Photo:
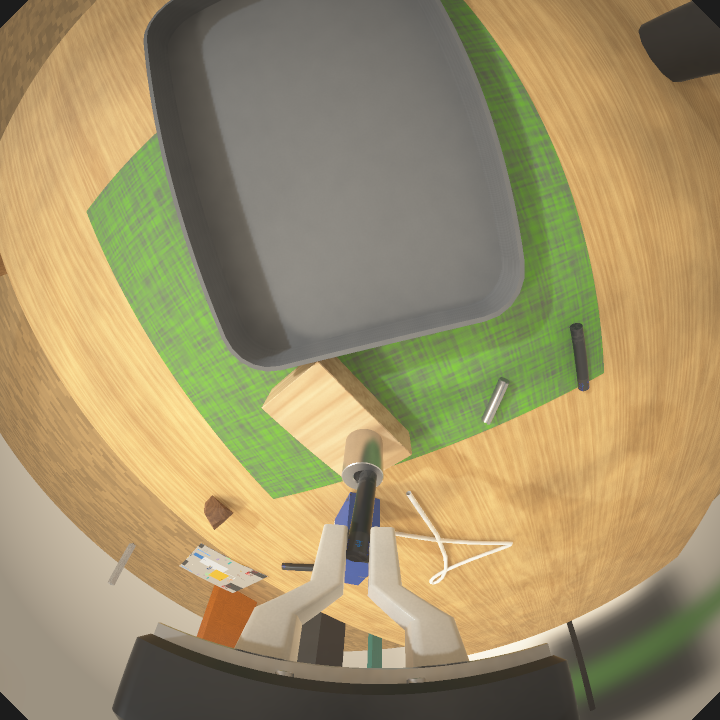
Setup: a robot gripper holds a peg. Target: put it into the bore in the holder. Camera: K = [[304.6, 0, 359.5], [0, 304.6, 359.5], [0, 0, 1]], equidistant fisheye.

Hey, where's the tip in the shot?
(368, 476)
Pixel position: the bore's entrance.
(362, 477)
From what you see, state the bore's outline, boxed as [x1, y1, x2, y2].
[353, 471, 371, 483]
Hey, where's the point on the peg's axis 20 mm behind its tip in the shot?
(364, 505)
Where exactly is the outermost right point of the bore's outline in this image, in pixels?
(371, 477)
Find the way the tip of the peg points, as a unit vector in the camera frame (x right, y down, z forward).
[0.12, -0.35, 0.93]
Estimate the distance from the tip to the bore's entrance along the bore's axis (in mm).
0.6
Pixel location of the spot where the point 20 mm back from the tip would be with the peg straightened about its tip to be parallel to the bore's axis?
(367, 508)
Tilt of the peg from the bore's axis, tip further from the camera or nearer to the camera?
further
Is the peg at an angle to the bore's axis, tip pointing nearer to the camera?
no
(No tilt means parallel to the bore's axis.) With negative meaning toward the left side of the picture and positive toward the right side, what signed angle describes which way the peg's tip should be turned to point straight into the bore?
-4°
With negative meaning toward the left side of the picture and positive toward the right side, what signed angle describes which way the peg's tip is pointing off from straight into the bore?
+4°
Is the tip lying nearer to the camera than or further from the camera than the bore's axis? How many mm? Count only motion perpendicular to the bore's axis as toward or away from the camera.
1.6 mm nearer
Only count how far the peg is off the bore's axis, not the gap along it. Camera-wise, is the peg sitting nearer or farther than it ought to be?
nearer
